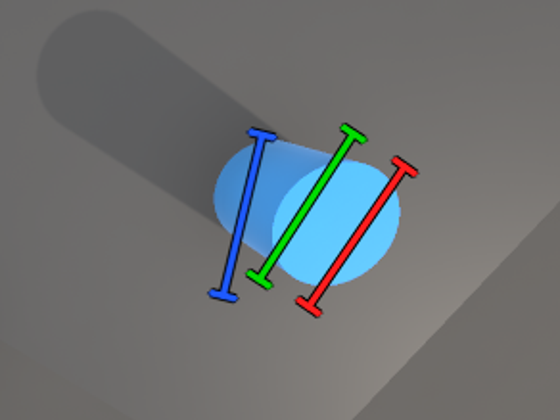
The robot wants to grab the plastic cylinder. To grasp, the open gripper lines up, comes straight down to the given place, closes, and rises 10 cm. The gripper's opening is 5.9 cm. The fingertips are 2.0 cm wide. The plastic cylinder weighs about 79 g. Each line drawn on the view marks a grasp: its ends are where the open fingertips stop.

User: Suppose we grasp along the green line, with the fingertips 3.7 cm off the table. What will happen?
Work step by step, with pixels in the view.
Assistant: Open fingertips: (259, 279) and (353, 133)
Way in: clear.
The fingers overlap it by 2.7 cm from their tips.
Width at the pads: 4.1 cm
Once gripped, the pads press on it head-on.
Weight: about 79 g
Center of mass: (296, 207), 0.1 cm horizontally from the middle of where it's gripped
The pads can hold that.
Answer: It's held firmly, and lifts cleanly.
